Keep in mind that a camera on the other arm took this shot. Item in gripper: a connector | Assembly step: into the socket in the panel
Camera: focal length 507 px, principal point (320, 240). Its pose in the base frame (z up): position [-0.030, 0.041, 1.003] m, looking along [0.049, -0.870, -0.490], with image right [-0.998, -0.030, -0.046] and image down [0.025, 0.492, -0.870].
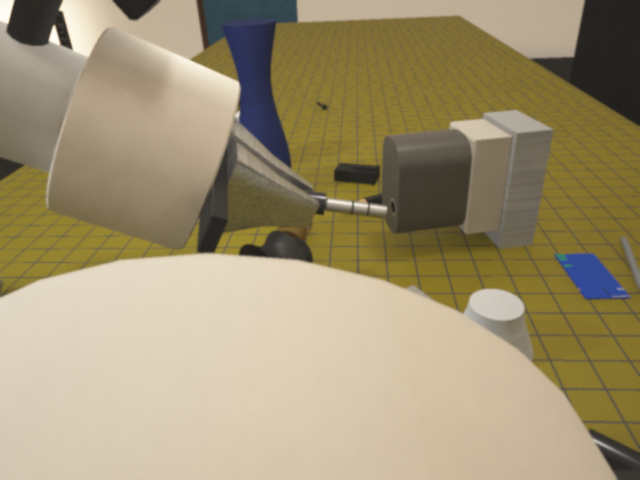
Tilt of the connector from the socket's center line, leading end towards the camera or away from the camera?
Towards
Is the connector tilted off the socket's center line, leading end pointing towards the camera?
Yes
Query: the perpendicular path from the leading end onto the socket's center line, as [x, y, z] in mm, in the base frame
[3.5, -17.8, -6.8]
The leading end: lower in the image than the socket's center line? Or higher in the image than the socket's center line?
Lower
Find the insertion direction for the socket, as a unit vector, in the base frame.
[-0.98, -0.19, 0.00]
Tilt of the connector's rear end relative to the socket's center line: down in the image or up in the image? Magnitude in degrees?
Up, 14 deg
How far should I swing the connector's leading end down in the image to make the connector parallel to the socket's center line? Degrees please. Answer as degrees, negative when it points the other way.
-14
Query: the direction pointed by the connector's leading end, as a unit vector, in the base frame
[-0.98, 0.00, -0.17]
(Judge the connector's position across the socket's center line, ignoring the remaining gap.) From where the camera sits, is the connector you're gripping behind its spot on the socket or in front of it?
In front
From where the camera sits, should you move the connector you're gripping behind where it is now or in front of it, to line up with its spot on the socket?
Behind
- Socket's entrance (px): (393, 207)
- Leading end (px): (387, 212)
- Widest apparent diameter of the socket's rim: 13 px
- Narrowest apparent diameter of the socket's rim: 4 px
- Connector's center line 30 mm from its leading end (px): (325, 204)
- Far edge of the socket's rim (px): (391, 207)
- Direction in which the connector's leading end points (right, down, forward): [0.99, 0.13, 0.04]
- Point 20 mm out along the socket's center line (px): (355, 211)
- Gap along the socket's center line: 8 mm
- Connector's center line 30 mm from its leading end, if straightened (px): (325, 219)
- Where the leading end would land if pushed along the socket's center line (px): (404, 210)
